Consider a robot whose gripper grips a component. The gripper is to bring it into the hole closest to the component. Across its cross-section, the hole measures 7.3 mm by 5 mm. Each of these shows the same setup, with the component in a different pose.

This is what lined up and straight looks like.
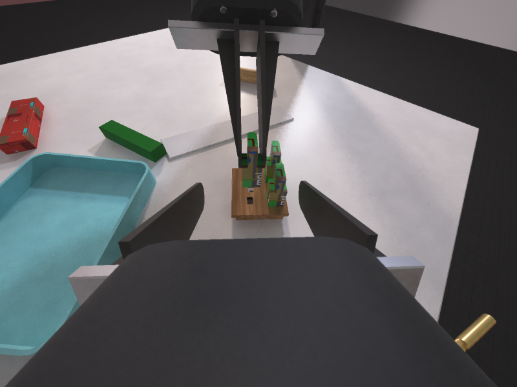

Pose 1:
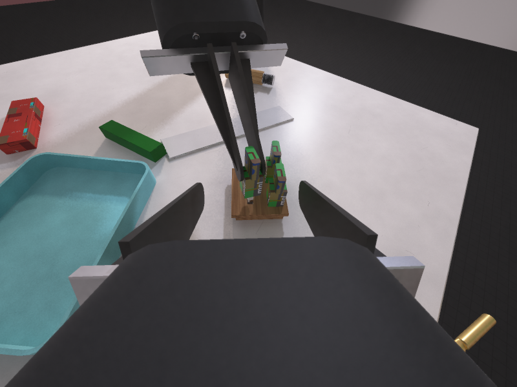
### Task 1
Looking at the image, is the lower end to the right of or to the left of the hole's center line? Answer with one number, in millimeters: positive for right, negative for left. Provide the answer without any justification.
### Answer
-0.6

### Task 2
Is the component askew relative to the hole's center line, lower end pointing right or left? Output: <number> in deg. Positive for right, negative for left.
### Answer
-1

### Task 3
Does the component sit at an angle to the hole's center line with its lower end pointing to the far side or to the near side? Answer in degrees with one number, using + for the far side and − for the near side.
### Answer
-4

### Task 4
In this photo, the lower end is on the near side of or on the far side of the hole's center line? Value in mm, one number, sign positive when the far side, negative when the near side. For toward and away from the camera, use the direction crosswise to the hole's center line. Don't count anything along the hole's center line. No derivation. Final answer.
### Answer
-1.5
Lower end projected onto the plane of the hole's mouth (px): (249, 201)
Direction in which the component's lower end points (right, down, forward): [-0.08, 0.64, 0.76]

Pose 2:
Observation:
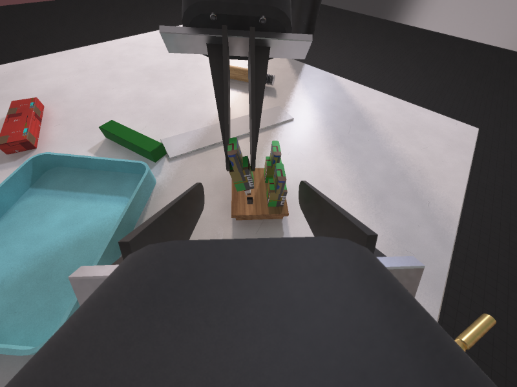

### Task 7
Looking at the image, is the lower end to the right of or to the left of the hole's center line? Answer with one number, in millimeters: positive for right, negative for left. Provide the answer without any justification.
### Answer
-1.4

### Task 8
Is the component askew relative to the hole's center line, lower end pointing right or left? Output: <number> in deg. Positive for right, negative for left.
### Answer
14

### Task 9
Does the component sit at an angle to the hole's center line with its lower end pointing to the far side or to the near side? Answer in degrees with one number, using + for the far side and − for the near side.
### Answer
-3

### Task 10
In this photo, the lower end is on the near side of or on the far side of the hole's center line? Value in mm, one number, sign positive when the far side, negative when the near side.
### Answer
0.8
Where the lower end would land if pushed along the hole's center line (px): (248, 199)
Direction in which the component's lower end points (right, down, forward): [0.18, 0.62, 0.76]

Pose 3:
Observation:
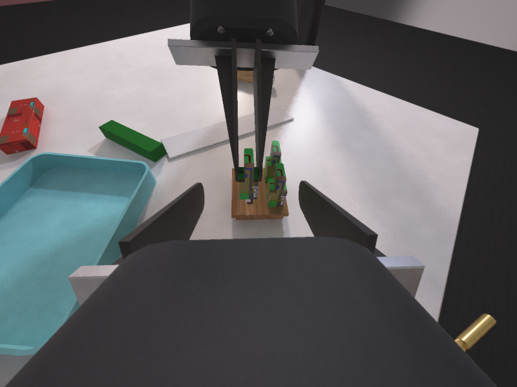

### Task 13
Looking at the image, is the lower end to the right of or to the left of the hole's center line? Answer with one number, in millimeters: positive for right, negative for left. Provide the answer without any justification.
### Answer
-2.0

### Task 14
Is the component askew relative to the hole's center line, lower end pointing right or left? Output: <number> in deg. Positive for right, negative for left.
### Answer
0

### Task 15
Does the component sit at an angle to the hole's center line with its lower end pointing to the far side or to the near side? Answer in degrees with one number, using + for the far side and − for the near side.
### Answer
0

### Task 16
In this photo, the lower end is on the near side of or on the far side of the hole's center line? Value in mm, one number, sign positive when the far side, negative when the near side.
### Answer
-4.7
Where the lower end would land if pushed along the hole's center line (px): (247, 204)
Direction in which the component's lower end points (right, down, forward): [-0.06, 0.59, 0.81]

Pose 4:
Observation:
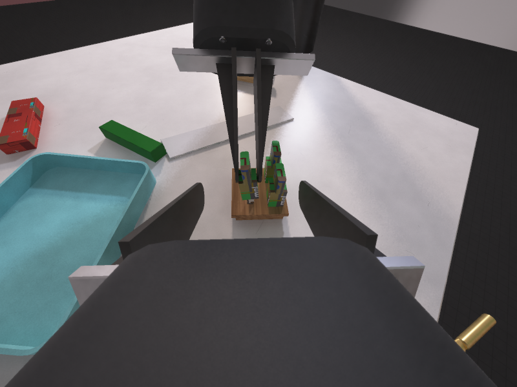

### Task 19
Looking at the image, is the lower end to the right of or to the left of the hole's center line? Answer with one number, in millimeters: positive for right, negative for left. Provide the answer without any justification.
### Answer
1.5

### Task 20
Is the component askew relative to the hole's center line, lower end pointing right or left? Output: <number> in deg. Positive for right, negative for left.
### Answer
7

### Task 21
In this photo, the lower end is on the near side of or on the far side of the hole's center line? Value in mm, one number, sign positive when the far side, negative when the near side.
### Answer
0.1
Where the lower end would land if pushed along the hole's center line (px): (251, 200)
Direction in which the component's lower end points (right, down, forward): [0.07, 0.59, 0.80]

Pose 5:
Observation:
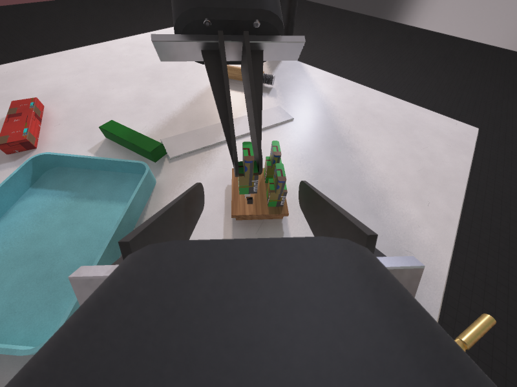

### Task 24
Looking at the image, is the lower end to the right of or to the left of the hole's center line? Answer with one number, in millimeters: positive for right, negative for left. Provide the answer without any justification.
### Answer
-2.6

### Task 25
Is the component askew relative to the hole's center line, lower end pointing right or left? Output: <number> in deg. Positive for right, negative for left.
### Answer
0

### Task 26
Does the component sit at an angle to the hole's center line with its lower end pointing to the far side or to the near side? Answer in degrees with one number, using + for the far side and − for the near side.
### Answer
0

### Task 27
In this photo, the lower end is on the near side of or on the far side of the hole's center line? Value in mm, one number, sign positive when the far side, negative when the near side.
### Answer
-2.1
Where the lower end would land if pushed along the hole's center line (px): (247, 202)
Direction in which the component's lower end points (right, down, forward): [-0.06, 0.59, 0.81]

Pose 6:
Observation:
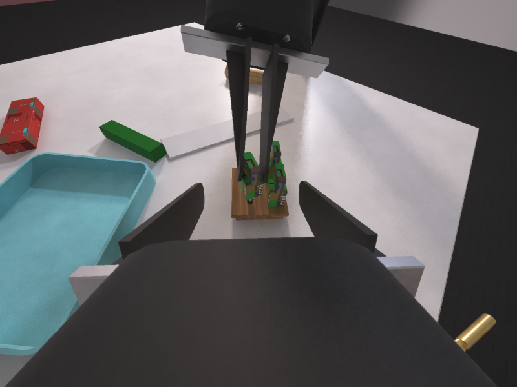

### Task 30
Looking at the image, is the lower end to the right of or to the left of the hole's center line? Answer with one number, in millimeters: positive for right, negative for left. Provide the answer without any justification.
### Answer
0.4

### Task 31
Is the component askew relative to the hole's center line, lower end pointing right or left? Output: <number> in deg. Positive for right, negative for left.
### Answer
1

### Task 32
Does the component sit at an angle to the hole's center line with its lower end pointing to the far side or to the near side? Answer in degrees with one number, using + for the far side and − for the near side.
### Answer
6

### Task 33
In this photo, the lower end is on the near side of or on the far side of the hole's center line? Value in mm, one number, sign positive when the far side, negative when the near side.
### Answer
1.2
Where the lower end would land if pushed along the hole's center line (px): (250, 199)
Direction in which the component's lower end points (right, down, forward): [-0.04, 0.51, 0.86]

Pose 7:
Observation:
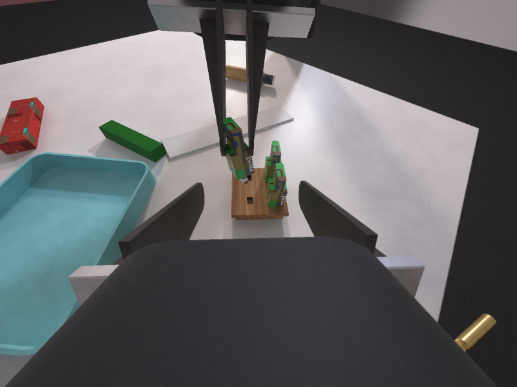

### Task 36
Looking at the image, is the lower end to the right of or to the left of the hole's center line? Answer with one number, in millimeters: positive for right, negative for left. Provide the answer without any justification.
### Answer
-5.5

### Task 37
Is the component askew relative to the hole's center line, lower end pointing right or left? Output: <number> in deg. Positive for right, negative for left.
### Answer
9

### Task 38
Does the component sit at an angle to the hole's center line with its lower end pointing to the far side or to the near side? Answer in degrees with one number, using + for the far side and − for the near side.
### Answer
-3

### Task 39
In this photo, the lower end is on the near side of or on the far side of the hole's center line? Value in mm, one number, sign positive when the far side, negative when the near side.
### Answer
-0.7
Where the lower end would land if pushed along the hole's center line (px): (243, 201)
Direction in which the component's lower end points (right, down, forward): [0.09, 0.63, 0.77]
